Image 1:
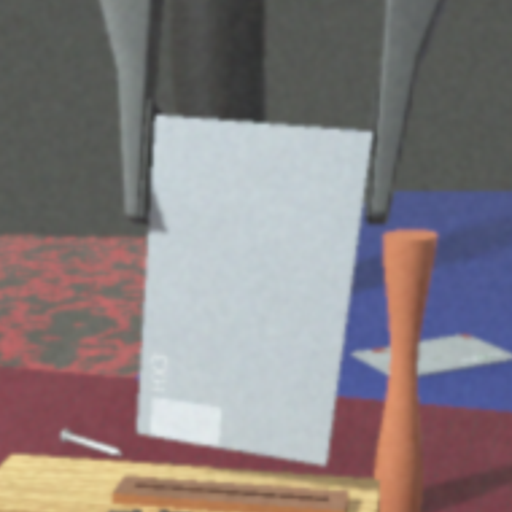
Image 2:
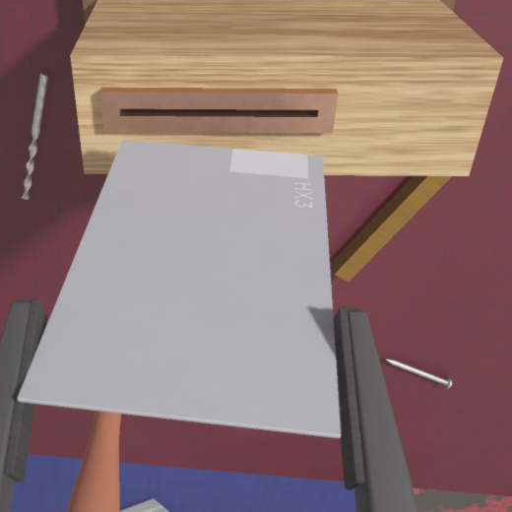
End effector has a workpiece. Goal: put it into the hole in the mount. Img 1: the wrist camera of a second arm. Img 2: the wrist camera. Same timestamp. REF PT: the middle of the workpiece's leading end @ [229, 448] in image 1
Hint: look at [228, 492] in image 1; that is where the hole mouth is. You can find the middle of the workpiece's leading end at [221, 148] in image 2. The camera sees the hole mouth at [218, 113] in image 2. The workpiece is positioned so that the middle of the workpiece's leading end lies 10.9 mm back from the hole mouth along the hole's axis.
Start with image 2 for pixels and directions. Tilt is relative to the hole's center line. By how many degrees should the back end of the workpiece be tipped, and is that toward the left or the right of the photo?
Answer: 6°, toward the right.

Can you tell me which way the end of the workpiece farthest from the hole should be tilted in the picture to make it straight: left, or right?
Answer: Right

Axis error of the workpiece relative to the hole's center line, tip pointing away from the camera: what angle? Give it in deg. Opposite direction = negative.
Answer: -3

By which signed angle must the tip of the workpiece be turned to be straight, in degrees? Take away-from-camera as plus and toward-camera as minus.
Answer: +3°

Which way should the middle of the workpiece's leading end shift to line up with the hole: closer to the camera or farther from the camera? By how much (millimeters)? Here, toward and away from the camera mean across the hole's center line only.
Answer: 5.4 mm closer

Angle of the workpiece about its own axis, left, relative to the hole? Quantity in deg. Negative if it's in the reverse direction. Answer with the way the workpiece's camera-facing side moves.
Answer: -1

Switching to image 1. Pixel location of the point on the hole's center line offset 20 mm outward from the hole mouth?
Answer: [226, 425]

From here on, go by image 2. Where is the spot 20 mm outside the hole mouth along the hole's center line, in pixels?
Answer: [220, 146]

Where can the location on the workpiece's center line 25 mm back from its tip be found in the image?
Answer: [212, 203]

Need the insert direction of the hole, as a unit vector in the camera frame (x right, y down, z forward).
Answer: [0.01, -0.59, 0.81]

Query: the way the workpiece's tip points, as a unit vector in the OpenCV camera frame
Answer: [0.12, -0.64, 0.76]

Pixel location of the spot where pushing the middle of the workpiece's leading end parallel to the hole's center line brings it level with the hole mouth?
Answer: [220, 130]

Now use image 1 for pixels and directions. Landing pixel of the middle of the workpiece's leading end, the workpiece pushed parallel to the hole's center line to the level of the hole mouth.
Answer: [230, 483]

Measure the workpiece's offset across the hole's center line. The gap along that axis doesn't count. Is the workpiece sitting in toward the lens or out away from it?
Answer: out
